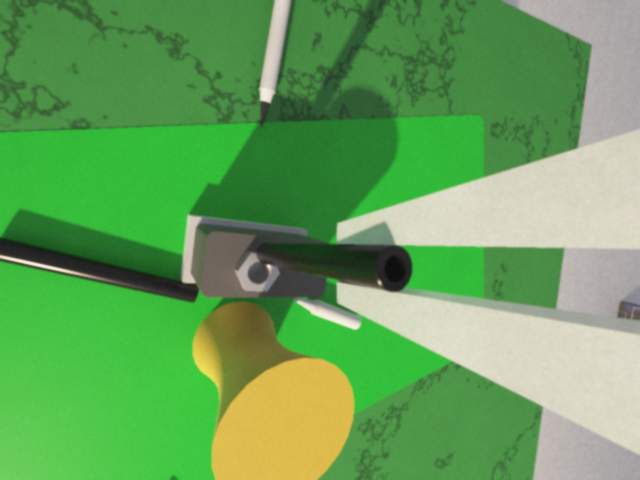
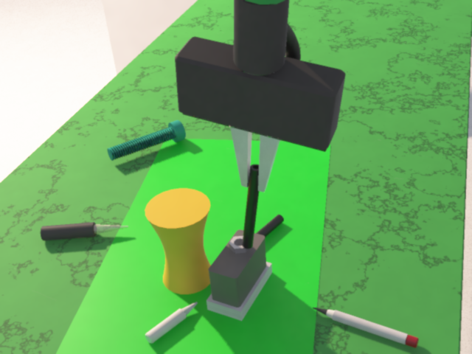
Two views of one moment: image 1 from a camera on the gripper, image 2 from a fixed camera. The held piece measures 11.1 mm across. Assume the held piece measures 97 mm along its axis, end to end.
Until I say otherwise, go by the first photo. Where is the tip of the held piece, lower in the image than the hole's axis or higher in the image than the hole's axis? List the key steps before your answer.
Leading end at (267, 253), hole at (259, 272)
Gap along the axis ≈ 0.9 mm
Pushed straight in, it lands at (266, 252)
Its miss has a component of 18.8 px up in the image
Scale that way ≈ 1.94 px/mm
Offset = 18.8 / 1.94 = 9.7 mm
Answer: higher
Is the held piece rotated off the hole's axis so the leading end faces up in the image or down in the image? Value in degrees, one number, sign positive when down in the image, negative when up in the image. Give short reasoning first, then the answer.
Leading end at (267, 253)
50 mm back along its center line: (309, 258)
If it were straight, that would be at (312, 277)
The difference has a component of 19.1 px up in the image
At about 2.67 px/mm, that's 19.1 / 2.67 = 7.2 mm
Its tail end leans asin(7.2 / 50) = 8° that way, so its leading end points down in the image
Answer: 8
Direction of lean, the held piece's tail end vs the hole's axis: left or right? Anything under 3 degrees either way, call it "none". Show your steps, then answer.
Leading end at (267, 253)
50 mm back along its center line: (309, 258)
If it were straight, that would be at (312, 277)
The difference has a component of 2.6 px left
At about 2.47 px/mm, that's 2.6 / 2.47 = 1.1 mm
Its tail end leans asin(1.1 / 50) = 1° that way, so its leading end points right
Answer: none
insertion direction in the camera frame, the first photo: [-0.48, -0.14, 0.87]
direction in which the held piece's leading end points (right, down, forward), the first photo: [-0.45, 0.00, 0.89]
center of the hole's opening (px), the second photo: (239, 242)
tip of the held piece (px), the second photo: (247, 245)
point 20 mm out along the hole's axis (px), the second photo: (238, 226)
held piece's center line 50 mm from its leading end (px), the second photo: (251, 206)
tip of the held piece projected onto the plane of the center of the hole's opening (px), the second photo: (247, 245)
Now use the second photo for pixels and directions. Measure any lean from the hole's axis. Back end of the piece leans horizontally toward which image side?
Right
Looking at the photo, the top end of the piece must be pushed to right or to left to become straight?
left
